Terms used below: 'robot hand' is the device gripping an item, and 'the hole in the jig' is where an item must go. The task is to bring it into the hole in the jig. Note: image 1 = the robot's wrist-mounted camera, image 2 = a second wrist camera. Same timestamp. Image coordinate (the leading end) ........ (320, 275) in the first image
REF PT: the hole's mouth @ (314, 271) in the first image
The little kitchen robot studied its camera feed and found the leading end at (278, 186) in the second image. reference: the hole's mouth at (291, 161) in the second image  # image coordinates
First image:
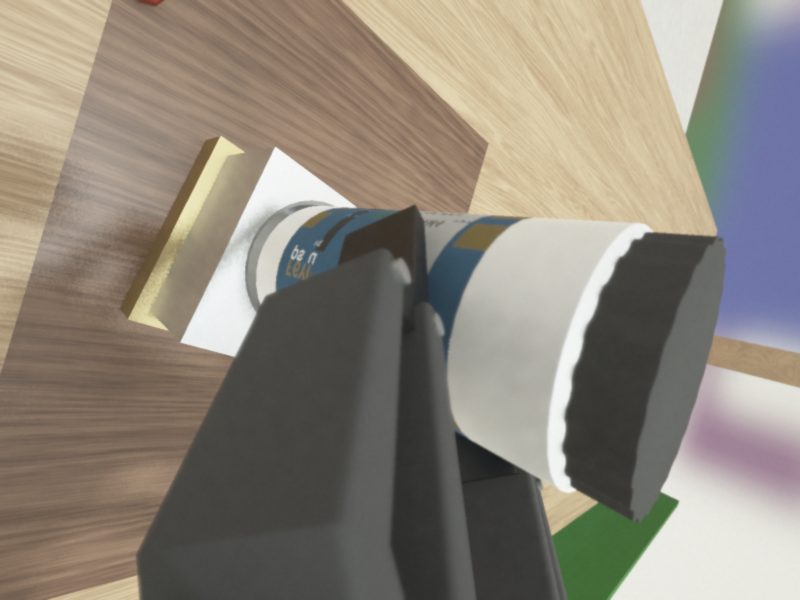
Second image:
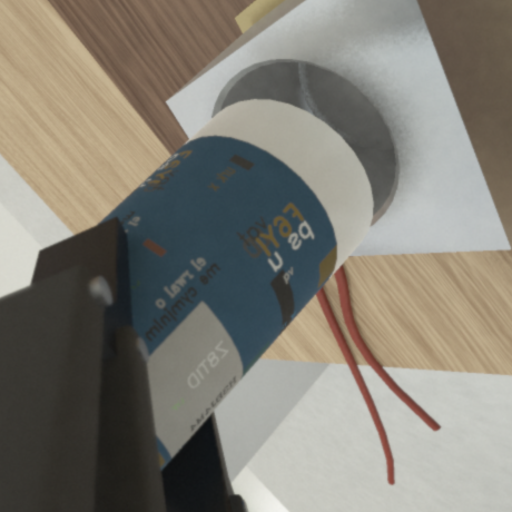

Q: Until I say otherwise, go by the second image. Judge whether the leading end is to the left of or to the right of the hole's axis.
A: Right
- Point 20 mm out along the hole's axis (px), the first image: (336, 278)
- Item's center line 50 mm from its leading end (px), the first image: (389, 295)
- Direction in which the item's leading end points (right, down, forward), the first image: [-0.68, -0.20, 0.70]
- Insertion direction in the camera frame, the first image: [-0.68, -0.20, 0.70]
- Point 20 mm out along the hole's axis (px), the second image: (255, 197)
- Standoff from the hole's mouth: 11 mm
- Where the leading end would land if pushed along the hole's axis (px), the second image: (297, 167)
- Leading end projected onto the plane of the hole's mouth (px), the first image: (309, 271)
